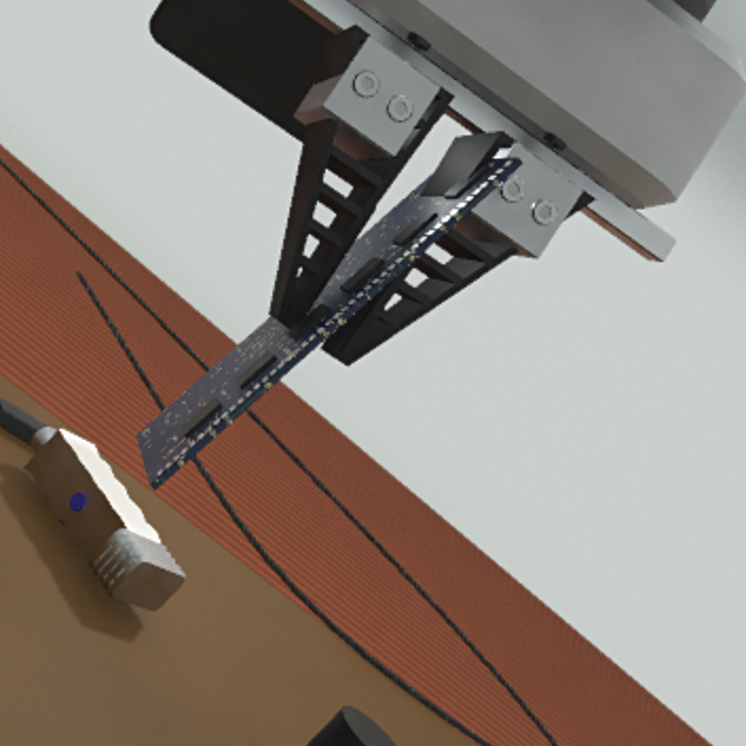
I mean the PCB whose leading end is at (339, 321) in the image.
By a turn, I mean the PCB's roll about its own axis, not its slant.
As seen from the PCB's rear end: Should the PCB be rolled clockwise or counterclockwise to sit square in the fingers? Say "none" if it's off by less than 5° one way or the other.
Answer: Clockwise

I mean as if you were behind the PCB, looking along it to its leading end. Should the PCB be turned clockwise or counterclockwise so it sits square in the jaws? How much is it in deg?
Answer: Clockwise, 15°
